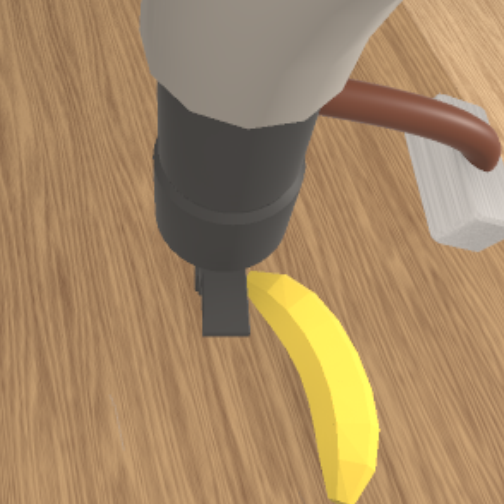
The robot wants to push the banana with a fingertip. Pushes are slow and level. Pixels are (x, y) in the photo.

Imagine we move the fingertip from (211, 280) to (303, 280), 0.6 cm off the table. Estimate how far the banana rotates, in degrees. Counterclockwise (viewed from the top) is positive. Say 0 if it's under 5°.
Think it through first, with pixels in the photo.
In the photo, it goes mostly right.
The center of mass is at (320, 366). Projected to the push's height, it's at (317, 370).
The push's line passes above the center of mass.
Pushing right, above the center of mass, turns it clockwise.
Answer: -32
